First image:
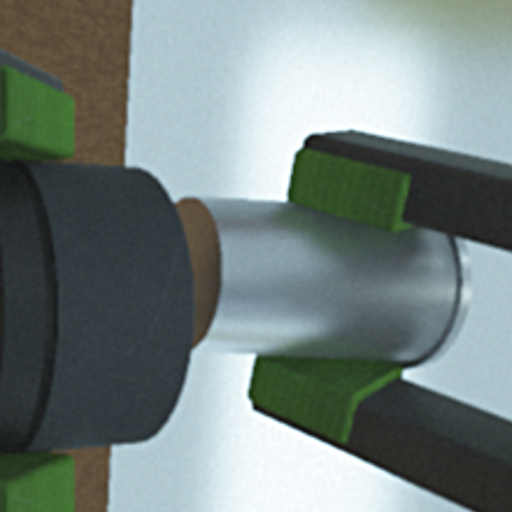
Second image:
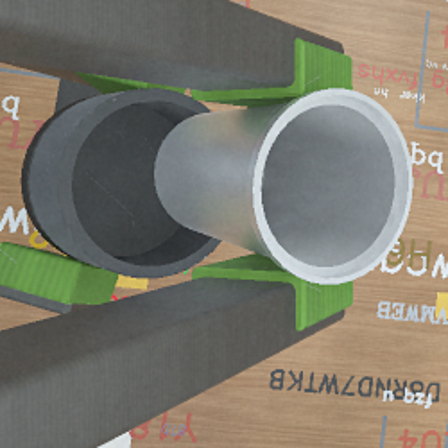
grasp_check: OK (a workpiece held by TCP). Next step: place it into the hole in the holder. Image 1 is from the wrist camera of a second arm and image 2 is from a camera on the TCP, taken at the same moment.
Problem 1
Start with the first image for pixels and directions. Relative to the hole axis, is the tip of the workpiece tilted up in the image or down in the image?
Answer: Up
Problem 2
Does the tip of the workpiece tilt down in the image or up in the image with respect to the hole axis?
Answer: Up
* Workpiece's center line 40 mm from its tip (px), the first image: (378, 282)
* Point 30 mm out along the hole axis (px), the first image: (290, 302)
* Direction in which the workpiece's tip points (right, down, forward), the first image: [-0.92, -0.03, -0.39]
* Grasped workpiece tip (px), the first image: (184, 274)
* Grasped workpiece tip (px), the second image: (213, 172)
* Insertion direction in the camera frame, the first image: [-0.91, 0.00, -0.41]
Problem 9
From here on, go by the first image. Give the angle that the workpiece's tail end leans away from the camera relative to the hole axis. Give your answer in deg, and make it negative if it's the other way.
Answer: -1
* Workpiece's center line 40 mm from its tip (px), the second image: (318, 184)
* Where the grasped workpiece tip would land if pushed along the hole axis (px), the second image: (187, 171)
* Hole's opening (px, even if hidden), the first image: (129, 304)
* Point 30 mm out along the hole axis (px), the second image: (225, 189)
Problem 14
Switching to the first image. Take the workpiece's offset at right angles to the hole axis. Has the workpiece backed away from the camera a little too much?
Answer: Yes
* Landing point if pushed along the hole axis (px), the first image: (115, 273)
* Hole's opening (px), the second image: (158, 183)
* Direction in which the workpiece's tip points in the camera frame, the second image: [-0.65, -0.04, 0.76]
